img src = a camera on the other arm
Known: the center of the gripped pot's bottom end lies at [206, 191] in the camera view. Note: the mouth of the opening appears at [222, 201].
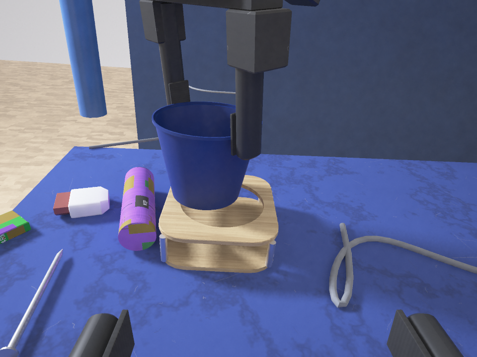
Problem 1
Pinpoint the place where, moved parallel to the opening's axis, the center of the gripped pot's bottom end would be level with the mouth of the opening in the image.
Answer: [205, 194]
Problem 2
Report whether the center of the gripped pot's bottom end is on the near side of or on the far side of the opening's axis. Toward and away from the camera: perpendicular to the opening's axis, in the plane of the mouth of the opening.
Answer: Far side
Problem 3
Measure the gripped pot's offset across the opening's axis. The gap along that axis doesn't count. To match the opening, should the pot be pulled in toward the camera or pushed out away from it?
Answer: Pulled in
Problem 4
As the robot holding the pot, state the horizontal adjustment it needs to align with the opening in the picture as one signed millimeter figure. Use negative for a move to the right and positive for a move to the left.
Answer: -13.3 mm
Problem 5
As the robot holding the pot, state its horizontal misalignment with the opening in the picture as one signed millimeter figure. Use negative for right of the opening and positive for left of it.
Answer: +13.3 mm
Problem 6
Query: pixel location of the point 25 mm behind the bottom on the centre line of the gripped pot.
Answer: [206, 163]
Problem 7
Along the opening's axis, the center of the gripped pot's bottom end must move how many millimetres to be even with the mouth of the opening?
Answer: 2.9 mm
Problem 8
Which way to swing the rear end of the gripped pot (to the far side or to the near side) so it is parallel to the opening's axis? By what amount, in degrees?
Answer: 0.0 degrees
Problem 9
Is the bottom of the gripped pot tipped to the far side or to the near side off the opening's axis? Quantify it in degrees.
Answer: 0.0 degrees
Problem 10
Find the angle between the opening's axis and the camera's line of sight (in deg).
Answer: 56.4 degrees
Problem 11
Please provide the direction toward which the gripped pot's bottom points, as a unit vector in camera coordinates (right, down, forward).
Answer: [-0.07, 0.86, 0.50]
